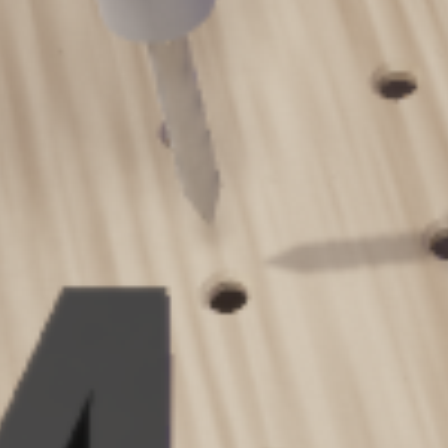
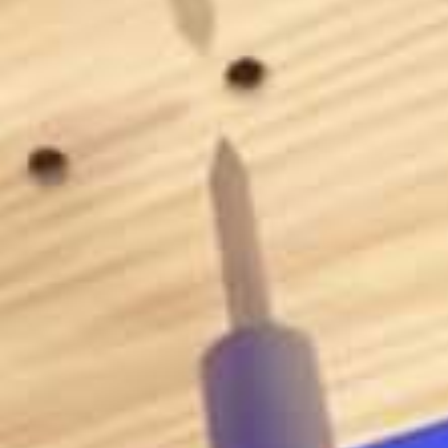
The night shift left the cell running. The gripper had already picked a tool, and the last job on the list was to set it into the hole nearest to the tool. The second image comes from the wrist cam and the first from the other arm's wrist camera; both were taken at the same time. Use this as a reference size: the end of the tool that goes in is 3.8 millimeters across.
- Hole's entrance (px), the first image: (227, 291)
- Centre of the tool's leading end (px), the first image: (210, 224)
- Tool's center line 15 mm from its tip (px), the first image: (185, 119)
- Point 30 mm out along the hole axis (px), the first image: (179, 79)
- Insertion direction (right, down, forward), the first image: [0.14, 0.61, 0.78]
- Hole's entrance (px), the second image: (245, 79)
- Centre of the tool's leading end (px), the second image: (222, 135)
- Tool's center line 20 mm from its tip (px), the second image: (244, 279)
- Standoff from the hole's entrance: 6.6 mm
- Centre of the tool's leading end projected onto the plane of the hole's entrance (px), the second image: (215, 93)
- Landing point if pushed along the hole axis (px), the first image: (219, 267)

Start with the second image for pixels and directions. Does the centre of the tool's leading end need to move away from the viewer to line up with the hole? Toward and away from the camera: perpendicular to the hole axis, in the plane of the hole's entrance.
No

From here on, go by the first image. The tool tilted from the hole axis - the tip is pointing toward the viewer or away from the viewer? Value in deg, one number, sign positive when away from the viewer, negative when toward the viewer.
0

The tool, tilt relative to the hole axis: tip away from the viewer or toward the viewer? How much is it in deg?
0 deg
